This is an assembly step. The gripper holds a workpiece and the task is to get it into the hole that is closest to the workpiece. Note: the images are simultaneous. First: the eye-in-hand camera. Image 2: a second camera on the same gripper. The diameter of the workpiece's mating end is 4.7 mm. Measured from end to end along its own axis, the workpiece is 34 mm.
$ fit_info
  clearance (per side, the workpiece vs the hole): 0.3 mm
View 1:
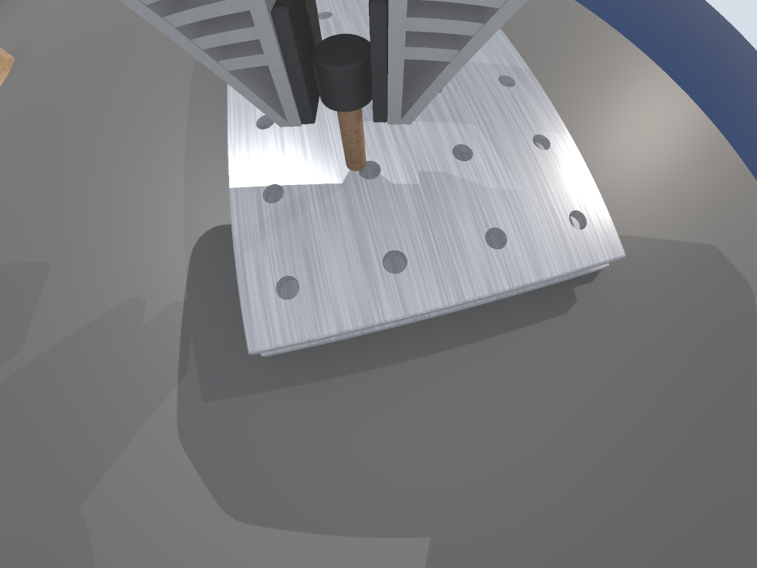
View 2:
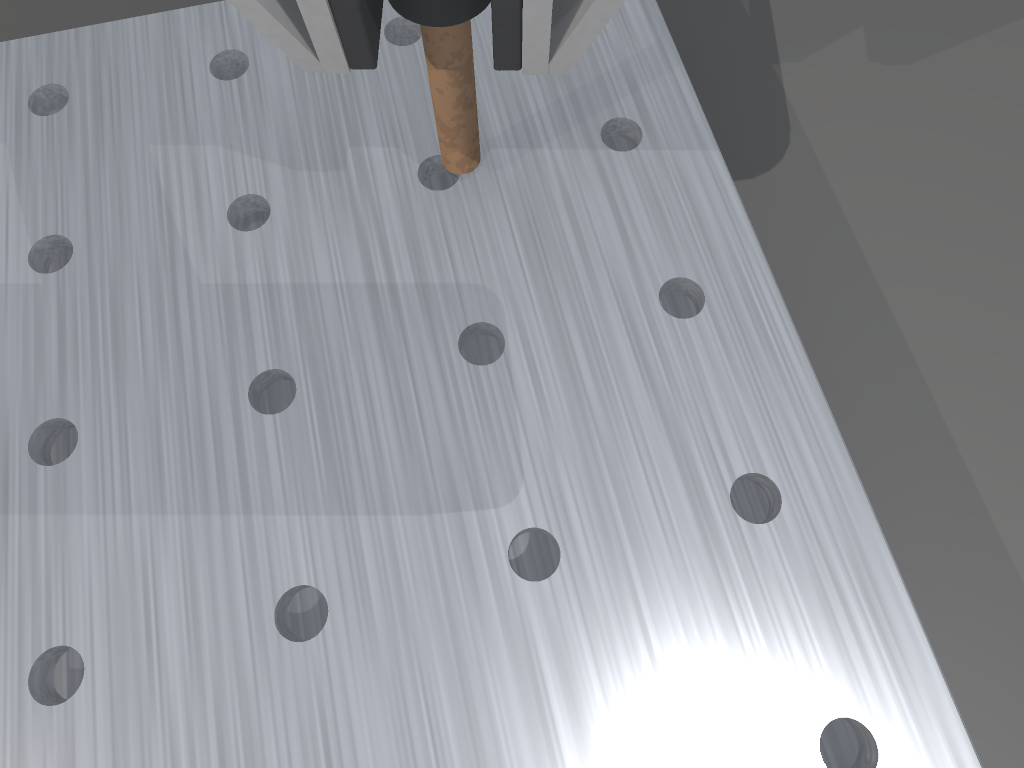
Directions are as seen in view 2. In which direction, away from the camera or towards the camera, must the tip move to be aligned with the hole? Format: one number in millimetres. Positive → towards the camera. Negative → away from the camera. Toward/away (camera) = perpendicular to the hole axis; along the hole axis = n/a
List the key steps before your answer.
View 2: tip at [461, 160], hole at [438, 172]
View 1: tip at [356, 163], hole at [369, 169]
Let g be the gap along the axis, d the offset away from view 2's camera, and s the offset to the right in view 2
s ≈ 3.0 mm
In view 2 it looks 1.0 mm out along the axis: 0.61 g + 0.79 d - 0.02 s = 1.0
In view 1 it looks 1.7 mm out along the axis: 0.54 g - 0.84 d - 0.07 s = 1.7
Solving: g = 2.6 mm, d = -0.6 mm
Final answer: -0.6
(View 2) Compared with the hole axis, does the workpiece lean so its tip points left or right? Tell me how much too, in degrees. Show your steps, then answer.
Tip at [461, 160]
20 mm back along its center line: [445, 20]
If it were straight, that would be at [445, 20]
The difference has a component of 0.0 px right
At about 10.81 px/mm, that's 0.0 / 10.81 = 0.0 mm
Its rear end leans asin(0.0 / 20) = 0° that way
Final answer: 0°
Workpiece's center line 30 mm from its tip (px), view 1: [344, 66]
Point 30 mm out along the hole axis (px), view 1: [363, 77]
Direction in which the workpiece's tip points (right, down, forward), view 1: [0.01, 0.26, 0.97]
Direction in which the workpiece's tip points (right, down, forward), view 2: [0.01, 0.33, 0.94]
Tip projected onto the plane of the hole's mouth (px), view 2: [462, 173]
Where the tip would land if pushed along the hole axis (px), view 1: [357, 169]
